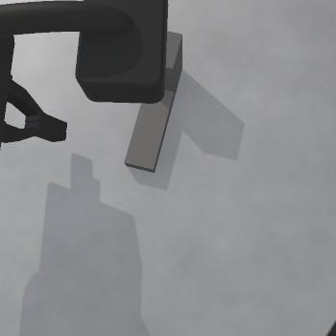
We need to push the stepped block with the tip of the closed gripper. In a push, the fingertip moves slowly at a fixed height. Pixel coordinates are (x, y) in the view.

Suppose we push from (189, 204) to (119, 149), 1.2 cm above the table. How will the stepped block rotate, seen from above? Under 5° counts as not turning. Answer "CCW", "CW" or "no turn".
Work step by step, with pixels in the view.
In the view, it goes mostly left.
The center of mass is at (158, 89). Projected to the push's height, it's at (159, 94).
The push's line passes below the center of mass.
Pushing left, below the center of mass, turns it clockwise.
Answer: CW
